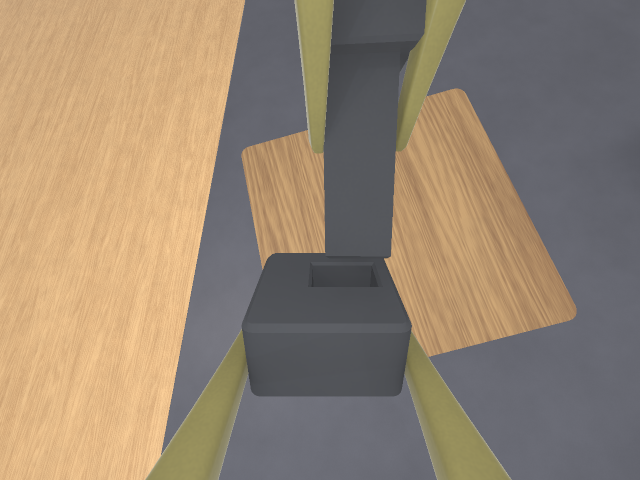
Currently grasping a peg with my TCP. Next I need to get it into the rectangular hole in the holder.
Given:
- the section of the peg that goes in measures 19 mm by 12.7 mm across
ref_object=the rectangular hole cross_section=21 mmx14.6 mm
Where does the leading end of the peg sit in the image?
(356,253)
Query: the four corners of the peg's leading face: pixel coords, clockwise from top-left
(330,248), (382,248), (386,258), (329,258)
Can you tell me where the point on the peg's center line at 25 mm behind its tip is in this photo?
(358,171)
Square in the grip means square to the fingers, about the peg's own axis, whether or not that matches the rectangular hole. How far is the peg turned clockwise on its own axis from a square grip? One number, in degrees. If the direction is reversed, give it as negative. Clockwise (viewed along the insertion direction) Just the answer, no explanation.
15
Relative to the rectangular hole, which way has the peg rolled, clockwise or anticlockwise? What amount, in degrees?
4 degrees clockwise
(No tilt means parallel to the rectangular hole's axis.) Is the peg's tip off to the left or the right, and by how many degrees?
The right, 2°
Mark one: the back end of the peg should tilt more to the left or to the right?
right
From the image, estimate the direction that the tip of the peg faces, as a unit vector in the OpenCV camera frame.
[0.02, 0.97, 0.26]
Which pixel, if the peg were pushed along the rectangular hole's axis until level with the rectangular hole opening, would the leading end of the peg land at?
(355,276)
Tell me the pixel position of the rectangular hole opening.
(343,273)
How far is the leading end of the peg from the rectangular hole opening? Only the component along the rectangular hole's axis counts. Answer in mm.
8.4 mm
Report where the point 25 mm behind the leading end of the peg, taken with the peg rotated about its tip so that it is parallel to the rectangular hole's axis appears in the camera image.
(361,172)
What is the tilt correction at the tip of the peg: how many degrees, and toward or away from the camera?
9° away from the camera
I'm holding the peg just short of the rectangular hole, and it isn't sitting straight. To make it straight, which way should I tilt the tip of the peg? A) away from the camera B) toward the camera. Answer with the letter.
A
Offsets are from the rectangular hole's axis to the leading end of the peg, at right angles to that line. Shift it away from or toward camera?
Away
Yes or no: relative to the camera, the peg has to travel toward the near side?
No
